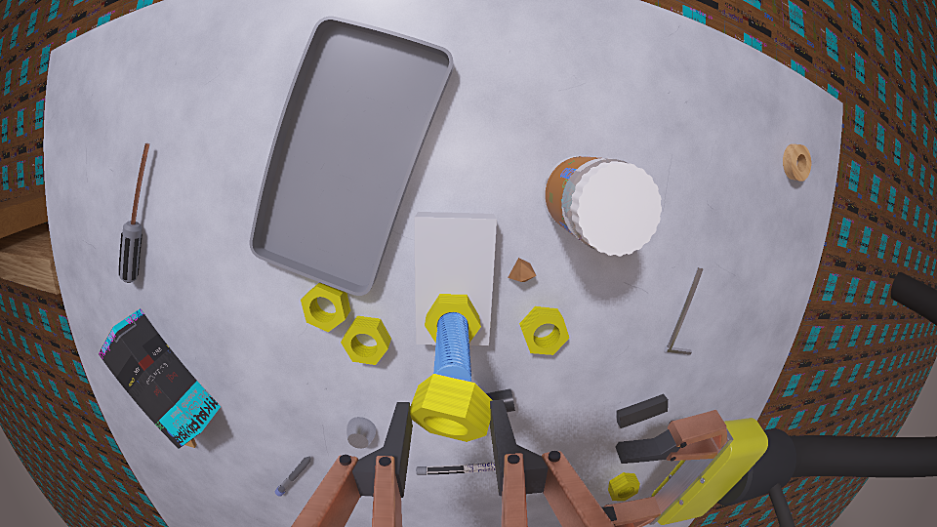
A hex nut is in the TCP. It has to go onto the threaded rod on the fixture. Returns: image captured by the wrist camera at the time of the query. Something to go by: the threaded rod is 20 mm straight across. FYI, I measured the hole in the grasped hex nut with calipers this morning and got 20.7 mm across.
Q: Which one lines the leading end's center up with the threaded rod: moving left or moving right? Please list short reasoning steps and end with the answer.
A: Leading end at (455, 393), threaded rod at (452, 381)
Gap along the axis ≈ 15.0 mm
Pushed straight on, it lands at (455, 375)
Its miss has a component of 3.1 px right
Scale that way ≈ 1.99 px/mm
Offset = 3.1 / 1.99 = 1.6 mm
Final answer: left
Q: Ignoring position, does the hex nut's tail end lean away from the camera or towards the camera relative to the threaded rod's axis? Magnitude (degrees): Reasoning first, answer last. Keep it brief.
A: If it were straight, the hex nut would be seen about 37° from end-on
It's seen about 66° from end-on
Its tail end leans 66 - 37 = 29° away from the camera, so its leading end points towards the camera
Final answer: 29 degrees away
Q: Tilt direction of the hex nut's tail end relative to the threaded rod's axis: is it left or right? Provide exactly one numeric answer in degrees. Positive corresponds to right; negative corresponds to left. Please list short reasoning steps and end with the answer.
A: Leading end at (455, 393)
10 mm back along its center line: (449, 412)
If it were straight, that would be at (455, 407)
The difference has a component of 6.1 px left
At about 2.24 px/mm, that's 6.1 / 2.24 = 2.7 mm
Its tail end leans asin(2.7 / 10) = 16° that way, so its leading end points right
Final answer: -16
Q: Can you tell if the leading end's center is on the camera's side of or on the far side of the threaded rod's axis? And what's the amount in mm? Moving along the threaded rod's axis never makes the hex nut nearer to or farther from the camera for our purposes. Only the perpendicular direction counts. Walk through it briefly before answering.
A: Leading end at (455, 393), threaded rod at (452, 381)
Gap along the axis ≈ 15.0 mm
Pushed straight on, it lands at (455, 375)
Its miss has a component of 5.3 px towards the camera
Scale that way ≈ 1.61 px/mm
Offset = 5.3 / 1.61 = 3.3 mm
Final answer: 3.3 mm to the camera's side
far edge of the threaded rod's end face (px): (452, 395)
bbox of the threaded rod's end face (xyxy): [434, 366, 470, 395]
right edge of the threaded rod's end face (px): (470, 380)
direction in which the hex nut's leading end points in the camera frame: [0.24, -0.70, 0.68]
